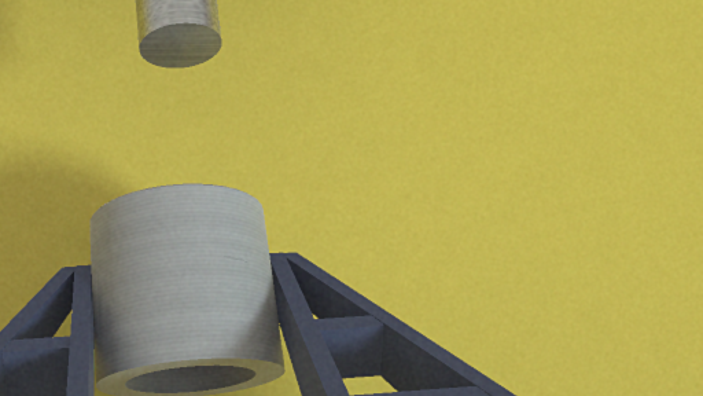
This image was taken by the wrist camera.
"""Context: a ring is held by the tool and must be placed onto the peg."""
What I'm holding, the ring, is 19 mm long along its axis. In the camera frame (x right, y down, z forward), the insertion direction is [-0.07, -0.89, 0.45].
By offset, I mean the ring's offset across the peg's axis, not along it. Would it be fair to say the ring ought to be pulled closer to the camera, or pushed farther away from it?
pulled
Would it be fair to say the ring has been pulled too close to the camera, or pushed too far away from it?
pushed
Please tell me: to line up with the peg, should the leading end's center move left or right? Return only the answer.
right
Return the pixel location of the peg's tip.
[180, 46]
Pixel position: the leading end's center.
[176, 217]
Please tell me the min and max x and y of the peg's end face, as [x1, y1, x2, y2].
[139, 23, 221, 68]
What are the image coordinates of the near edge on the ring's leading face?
[172, 183]
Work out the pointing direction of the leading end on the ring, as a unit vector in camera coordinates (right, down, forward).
[-0.07, -0.89, 0.45]
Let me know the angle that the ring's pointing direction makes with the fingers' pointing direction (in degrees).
42
